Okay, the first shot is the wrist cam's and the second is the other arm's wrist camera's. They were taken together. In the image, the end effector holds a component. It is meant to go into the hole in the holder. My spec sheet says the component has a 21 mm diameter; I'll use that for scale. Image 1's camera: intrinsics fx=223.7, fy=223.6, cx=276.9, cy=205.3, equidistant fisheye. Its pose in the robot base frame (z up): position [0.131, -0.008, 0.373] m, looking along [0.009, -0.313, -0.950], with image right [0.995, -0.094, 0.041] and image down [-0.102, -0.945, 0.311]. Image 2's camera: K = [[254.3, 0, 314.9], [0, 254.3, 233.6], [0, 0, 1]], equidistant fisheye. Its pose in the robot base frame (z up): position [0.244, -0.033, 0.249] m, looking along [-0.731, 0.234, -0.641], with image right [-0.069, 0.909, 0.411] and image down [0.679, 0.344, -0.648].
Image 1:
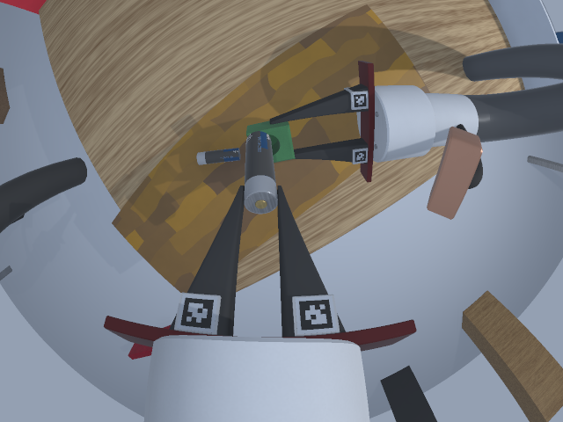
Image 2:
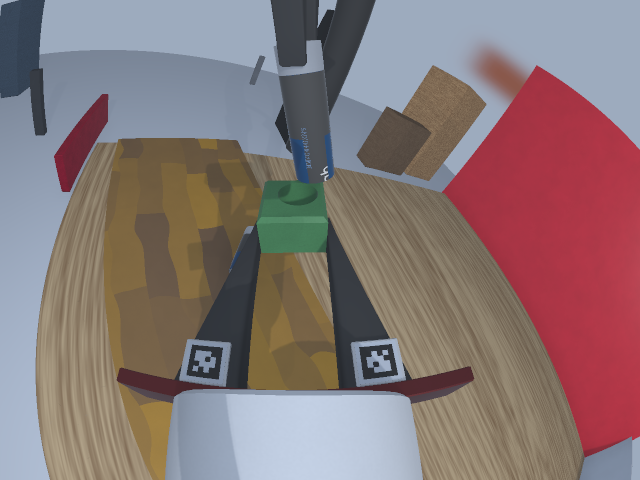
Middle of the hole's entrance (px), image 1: [267, 145]
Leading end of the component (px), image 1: [258, 141]
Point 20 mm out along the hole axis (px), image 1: [268, 156]
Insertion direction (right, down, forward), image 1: [-0.07, -0.65, 0.76]
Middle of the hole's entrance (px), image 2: [297, 193]
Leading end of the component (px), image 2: [315, 174]
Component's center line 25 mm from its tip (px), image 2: [309, 131]
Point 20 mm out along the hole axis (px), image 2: [297, 160]
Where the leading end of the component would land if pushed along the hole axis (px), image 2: [314, 187]
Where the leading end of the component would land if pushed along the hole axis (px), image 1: [258, 137]
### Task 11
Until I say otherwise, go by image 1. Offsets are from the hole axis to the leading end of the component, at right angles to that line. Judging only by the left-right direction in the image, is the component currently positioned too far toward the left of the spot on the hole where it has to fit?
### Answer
Yes
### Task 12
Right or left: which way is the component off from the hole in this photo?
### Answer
It's off to the left.
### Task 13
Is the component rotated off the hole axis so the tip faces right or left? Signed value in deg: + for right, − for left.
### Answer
-1
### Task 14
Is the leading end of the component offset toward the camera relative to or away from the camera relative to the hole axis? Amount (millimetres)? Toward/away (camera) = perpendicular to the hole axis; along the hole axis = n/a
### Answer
Toward, 8 mm
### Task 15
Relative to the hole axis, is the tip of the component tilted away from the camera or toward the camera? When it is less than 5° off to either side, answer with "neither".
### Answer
Toward
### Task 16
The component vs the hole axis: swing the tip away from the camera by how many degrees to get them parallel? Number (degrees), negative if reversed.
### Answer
8
